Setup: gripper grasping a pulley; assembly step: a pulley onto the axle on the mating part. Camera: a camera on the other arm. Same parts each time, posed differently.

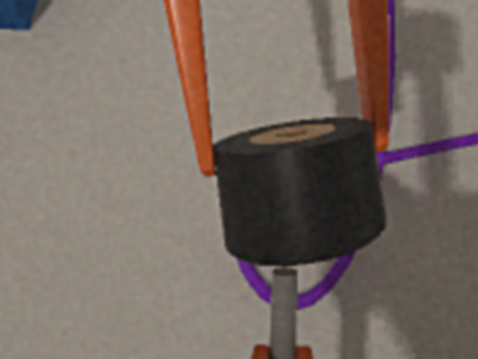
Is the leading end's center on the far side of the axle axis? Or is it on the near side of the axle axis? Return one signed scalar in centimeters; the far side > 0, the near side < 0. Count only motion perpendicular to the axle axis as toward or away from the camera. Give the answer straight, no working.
-0.01
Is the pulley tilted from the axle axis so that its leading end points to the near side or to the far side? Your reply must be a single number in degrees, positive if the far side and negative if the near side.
2
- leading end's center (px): (306, 233)

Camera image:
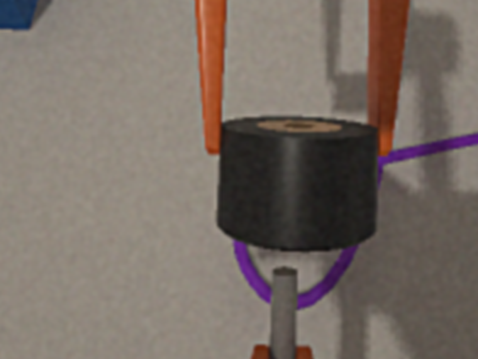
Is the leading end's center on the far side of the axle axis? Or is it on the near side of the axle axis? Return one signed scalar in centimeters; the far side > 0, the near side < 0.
0.16
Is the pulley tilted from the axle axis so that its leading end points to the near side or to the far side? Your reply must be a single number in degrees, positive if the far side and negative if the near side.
0
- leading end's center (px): (296, 225)

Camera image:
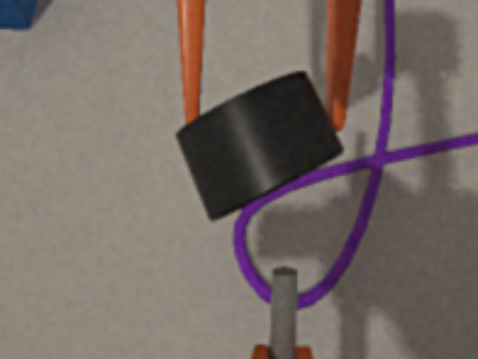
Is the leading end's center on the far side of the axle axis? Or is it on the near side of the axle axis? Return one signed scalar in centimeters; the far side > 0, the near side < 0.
0.98
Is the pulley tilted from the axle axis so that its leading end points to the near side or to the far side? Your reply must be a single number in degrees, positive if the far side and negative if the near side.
-11
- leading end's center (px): (279, 186)

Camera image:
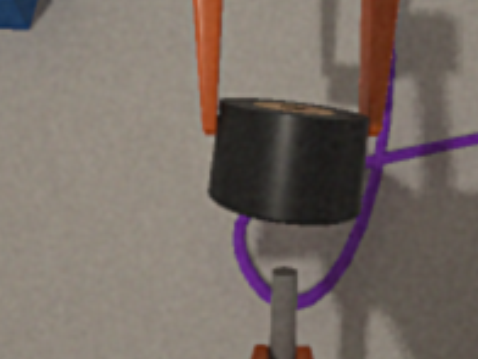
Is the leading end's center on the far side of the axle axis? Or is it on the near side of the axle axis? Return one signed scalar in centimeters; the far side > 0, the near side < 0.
0.66
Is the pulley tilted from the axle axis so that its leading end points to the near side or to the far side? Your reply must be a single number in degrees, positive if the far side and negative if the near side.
-1
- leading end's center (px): (283, 202)

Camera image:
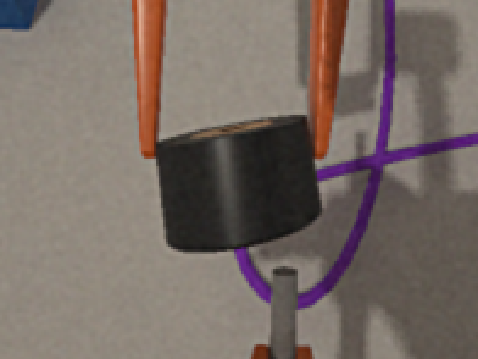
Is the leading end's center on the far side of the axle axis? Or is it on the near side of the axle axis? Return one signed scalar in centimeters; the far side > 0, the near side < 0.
0.43
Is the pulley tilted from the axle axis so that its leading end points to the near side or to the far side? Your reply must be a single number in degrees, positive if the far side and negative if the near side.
-3
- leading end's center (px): (245, 226)

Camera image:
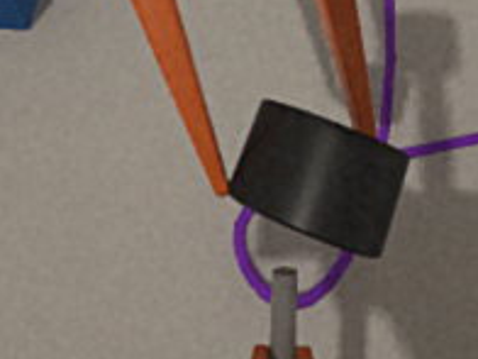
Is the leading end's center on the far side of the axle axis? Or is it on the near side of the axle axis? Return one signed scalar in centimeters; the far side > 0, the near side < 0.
-0.22
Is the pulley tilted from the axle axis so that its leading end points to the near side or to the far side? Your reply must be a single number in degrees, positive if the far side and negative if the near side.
-11
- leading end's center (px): (301, 225)

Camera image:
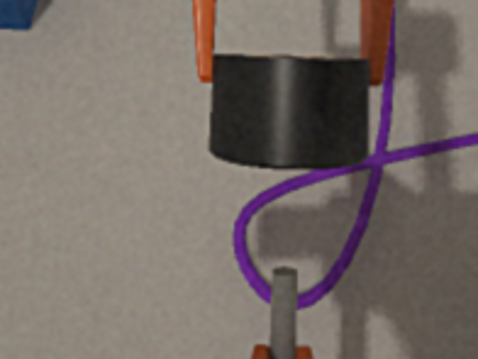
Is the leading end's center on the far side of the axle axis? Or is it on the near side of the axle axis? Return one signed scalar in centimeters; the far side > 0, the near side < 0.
0.00
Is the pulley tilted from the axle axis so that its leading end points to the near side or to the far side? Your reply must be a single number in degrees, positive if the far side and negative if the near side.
0
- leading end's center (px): (288, 154)

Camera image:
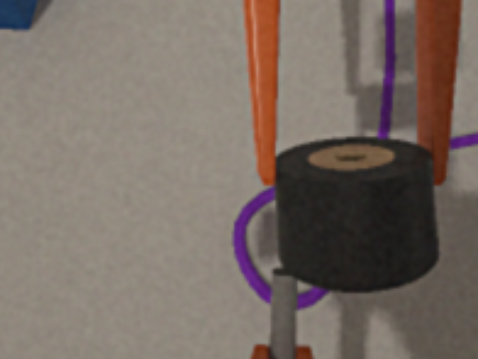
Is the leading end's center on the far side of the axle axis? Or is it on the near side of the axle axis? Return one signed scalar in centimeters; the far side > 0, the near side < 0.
0.46
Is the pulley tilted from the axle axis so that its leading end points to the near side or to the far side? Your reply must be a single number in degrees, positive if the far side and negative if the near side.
5
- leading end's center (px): (358, 254)
